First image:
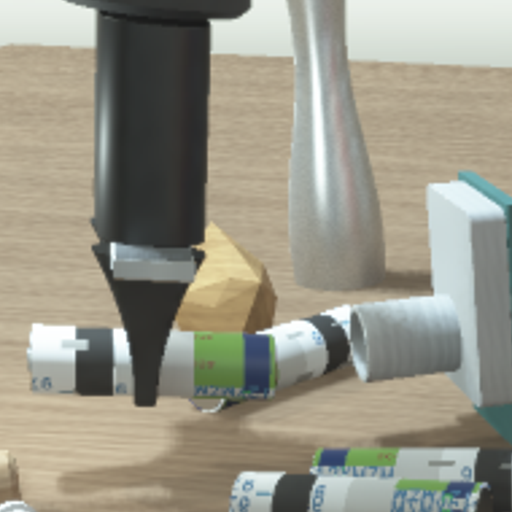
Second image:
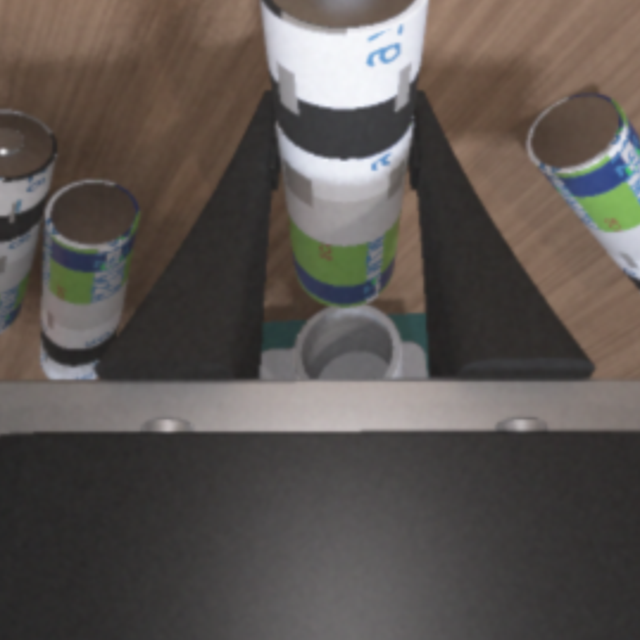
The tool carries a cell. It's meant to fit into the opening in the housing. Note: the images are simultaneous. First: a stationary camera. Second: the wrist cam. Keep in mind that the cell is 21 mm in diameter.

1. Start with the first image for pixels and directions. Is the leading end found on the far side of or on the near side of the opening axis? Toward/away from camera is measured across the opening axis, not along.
Far side
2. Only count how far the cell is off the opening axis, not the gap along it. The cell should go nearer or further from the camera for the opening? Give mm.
Nearer, 4.0 mm.
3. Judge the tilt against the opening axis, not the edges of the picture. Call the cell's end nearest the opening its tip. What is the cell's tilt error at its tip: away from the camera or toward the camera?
The tip is off by 4° toward the camera.
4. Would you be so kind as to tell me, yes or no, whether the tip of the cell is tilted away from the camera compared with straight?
No
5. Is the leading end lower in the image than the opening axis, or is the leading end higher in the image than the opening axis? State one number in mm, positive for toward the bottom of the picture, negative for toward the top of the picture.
4.1
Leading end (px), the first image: (273, 367)
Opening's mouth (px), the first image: (358, 344)
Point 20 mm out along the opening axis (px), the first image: (294, 351)
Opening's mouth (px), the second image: (347, 349)
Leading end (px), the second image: (344, 260)
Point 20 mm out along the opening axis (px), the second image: (335, 300)
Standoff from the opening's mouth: 26.6 mm
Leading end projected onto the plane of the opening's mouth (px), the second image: (357, 328)
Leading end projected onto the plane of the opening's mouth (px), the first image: (357, 357)
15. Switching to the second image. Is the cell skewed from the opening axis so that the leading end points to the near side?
No
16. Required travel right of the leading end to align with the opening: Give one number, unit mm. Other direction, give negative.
-3.5
